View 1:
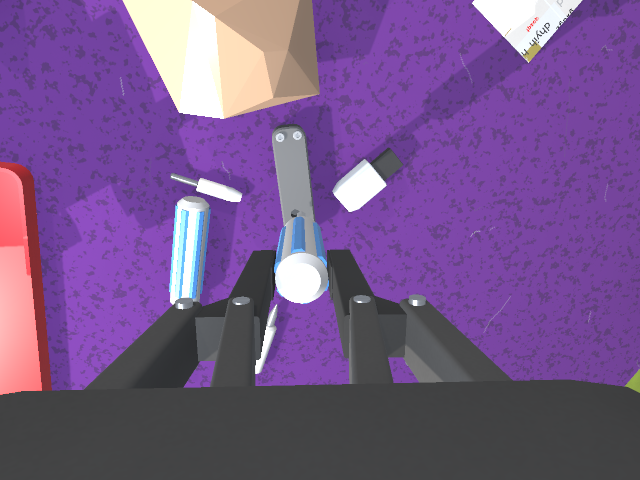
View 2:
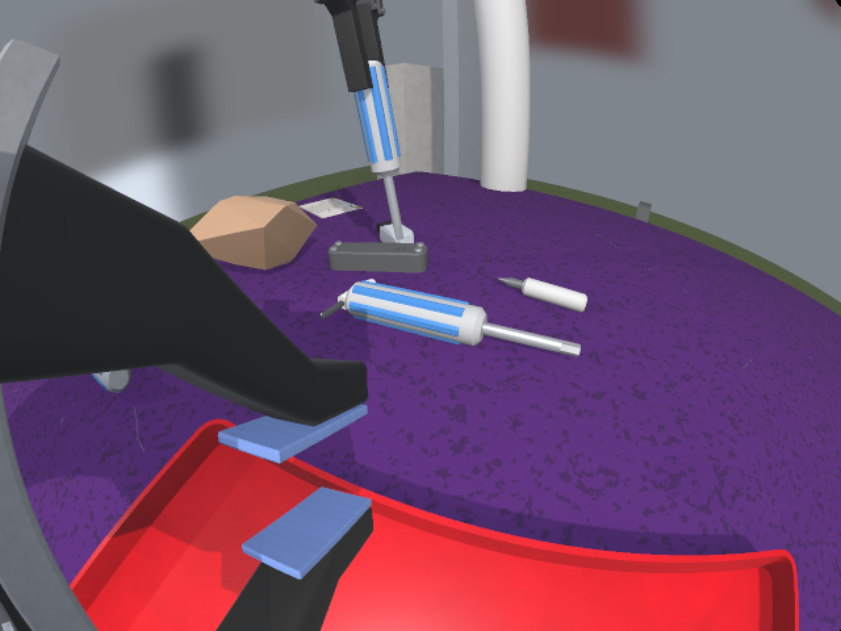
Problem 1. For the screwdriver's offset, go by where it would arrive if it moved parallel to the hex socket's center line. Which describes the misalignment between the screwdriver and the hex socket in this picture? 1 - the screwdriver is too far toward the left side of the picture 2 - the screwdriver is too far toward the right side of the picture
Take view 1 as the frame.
2
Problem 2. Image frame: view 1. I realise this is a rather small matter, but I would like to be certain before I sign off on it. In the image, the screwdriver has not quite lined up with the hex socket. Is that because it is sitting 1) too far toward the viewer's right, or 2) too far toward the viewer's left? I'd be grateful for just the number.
1
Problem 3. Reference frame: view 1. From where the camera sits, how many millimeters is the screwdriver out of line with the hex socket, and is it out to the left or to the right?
4 mm, to the right
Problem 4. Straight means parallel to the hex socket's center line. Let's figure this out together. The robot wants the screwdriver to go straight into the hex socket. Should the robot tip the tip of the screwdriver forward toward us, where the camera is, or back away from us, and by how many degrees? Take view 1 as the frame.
Forward toward us, 7 degrees.
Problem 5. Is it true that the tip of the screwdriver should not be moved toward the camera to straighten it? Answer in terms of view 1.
No
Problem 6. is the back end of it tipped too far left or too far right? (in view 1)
left
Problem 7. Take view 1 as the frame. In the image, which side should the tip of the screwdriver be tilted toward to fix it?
Left
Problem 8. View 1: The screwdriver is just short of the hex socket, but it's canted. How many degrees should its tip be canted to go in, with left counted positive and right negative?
+2°
